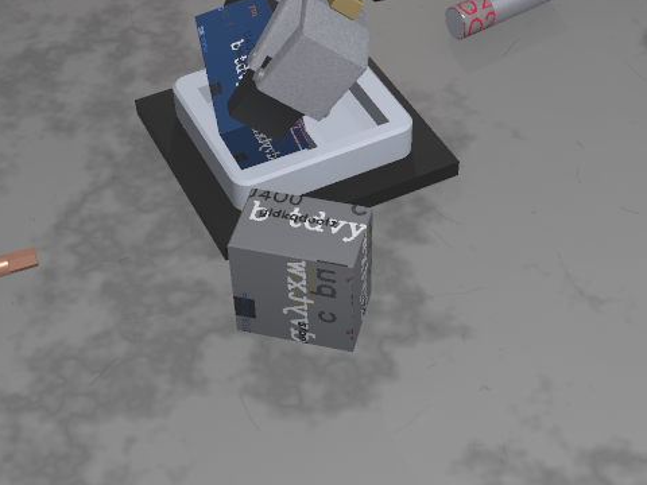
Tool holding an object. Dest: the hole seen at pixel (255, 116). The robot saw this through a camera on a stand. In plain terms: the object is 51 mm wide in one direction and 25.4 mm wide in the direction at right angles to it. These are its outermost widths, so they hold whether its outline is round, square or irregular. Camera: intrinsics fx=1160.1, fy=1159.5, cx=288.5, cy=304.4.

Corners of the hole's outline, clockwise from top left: [197, 88], [259, 67], [318, 146], [252, 169]
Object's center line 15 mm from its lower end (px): [249, 77]
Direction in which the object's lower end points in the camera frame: [0.27, 0.39, 0.88]
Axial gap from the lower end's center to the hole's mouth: 16.3 mm
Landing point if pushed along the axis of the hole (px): [264, 135]

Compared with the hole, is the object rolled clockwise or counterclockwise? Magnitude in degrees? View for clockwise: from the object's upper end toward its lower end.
16° clockwise

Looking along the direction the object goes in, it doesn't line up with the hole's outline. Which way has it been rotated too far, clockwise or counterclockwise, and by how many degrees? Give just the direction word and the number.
clockwise 16

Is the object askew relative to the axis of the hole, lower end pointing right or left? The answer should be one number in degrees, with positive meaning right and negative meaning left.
14

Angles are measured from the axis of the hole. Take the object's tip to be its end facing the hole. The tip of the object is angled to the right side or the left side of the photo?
It is angled to the right side.

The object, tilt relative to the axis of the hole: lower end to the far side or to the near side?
Far side

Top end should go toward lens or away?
away

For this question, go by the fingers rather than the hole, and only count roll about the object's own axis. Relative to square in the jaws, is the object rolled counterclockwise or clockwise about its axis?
Clockwise

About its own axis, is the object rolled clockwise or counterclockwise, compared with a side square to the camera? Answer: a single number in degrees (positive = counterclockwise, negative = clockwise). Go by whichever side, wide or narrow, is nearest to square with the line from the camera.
-12

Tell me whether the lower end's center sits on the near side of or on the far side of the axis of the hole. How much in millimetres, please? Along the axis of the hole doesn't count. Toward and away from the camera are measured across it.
10.9 mm to the near side
